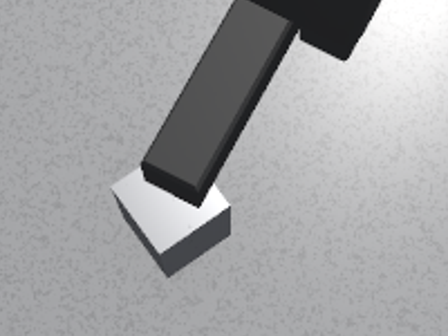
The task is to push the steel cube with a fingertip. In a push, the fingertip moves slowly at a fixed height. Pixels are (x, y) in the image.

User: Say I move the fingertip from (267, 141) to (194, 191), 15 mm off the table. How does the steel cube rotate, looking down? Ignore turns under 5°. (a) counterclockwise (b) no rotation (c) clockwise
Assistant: b
